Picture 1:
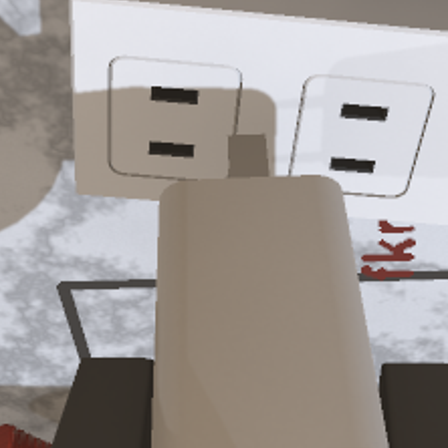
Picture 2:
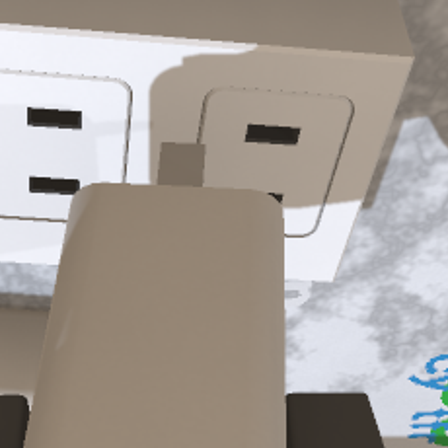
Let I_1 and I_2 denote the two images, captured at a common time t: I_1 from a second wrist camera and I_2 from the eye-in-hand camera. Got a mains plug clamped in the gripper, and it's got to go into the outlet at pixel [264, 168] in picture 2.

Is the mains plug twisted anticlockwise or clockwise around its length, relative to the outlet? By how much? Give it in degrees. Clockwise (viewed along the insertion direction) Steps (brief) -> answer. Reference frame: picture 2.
Across its tip, its midline runs from (161, 179) to (203, 181)
Matched to the outlet, that would run from (161, 178) to (203, 183)
So it's rolled about 6° anticlockwise
Answer: anticlockwise, 6 degrees

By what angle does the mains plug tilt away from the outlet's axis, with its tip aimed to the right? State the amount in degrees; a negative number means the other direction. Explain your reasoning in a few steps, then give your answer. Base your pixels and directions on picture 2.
Tip at (182, 180)
30 mm back along its center line: (169, 333)
If it were straight, that would be at (187, 333)
The difference has a component of 18.7 px to the left
At about 7.71 px/mm, that's 18.7 / 7.71 = 2.4 mm
Its tail end leans asin(2.4 / 30) = 5° that way, so its tip points to the right
Answer: 5

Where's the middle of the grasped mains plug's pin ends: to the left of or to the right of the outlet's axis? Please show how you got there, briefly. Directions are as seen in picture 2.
Tip at (182, 180), outlet at (264, 168)
Gap along the axis ≈ 6.6 mm
Pushed straight in, it lands at (181, 152)
Its miss has a component of 81.6 px to the left
Scale that way ≈ 6.5 px/mm
Offset = 81.6 / 6.5 = 12.6 mm
Answer: left

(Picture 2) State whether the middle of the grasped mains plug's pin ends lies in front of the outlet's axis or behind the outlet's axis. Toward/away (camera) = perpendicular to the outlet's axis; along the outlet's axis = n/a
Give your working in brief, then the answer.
Picture 2: tip at (182, 180), outlet at (264, 168)
Picture 1: tip at (246, 163), outlet at (172, 123)
Let g be the gap along the axis, d the offset away from picture 2's camera, and s the offset to the right in picture 2
s ≈ -12.5 mm
In picture 2 it looks -0.1 mm out along the axis: 0.64 g + 0.77 d + 0.05 s = -0.1
In picture 1 it looks 5.3 mm out along the axis: 0.67 g - 0.72 d + 0.2 s = 5.3
Solving: g = 6.5 mm, d = -4.8 mm
Answer: in front
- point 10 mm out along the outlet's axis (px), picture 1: (167, 162)
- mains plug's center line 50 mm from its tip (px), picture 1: (265, 428)
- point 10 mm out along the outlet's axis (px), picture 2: (269, 212)
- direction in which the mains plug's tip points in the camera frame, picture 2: [0.08, -0.81, 0.58]
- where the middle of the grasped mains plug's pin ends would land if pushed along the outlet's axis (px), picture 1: (247, 138)
